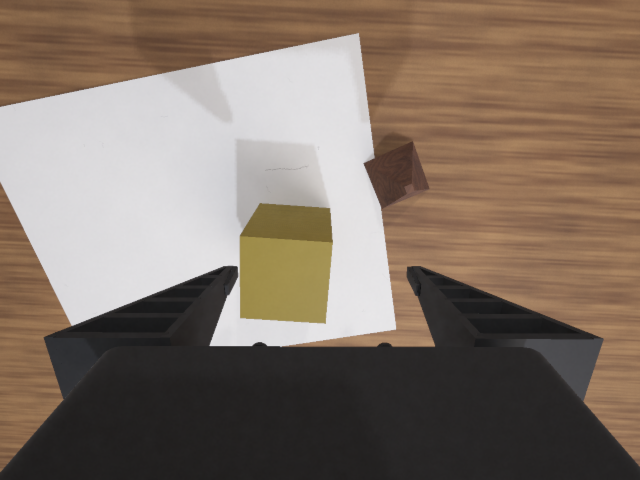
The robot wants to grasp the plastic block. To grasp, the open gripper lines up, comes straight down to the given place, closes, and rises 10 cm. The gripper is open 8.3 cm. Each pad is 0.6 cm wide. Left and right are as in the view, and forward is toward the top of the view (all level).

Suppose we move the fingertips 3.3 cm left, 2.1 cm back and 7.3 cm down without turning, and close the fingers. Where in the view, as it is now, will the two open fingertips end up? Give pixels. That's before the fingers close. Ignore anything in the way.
[216, 253] and [334, 253]

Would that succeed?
Yes

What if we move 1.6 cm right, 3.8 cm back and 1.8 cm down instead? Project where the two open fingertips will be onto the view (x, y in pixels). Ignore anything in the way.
[277, 316] and [421, 317]

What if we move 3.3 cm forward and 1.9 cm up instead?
[221, 217] and [423, 218]

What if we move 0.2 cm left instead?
[234, 271] and [402, 271]
